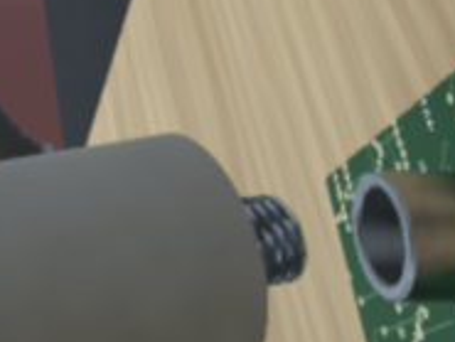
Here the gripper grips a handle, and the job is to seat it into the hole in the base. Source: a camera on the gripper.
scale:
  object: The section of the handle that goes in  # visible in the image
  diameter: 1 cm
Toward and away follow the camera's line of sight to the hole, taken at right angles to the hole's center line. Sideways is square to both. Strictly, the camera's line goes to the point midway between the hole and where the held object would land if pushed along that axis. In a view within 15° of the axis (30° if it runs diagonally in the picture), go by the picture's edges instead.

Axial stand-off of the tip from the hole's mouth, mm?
12.3 mm
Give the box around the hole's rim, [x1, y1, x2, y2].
[357, 186, 403, 285]
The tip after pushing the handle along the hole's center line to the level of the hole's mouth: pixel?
(386, 238)
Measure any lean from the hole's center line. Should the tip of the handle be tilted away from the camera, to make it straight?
No
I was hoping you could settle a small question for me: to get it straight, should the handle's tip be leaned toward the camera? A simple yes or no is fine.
Yes
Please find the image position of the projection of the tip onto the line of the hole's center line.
(274, 233)
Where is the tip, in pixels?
(279, 237)
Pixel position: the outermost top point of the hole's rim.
(371, 185)
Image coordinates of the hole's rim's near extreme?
(402, 235)
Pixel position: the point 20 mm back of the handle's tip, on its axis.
(126, 263)
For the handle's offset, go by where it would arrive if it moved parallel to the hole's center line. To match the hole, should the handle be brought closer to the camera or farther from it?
Farther
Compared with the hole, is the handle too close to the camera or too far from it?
Too close
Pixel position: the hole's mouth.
(379, 234)
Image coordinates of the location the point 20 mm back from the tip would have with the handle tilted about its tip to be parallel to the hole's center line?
(107, 234)
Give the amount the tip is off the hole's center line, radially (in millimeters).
1.6
